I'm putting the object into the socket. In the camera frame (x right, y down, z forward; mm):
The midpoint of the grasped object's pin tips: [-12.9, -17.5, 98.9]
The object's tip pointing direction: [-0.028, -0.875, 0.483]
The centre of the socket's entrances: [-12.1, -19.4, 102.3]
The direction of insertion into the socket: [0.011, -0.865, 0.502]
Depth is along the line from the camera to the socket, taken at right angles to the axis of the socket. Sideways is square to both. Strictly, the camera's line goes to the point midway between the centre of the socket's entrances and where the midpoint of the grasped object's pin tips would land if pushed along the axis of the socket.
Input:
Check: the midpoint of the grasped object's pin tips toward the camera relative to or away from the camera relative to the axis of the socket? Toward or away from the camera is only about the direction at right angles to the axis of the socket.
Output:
toward
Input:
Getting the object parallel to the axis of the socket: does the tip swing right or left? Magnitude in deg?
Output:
2 degrees right
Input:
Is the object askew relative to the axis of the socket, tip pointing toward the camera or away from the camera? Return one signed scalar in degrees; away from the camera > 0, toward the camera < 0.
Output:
-1
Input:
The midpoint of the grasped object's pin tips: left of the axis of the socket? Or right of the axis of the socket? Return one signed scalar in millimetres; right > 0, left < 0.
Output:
-1.1
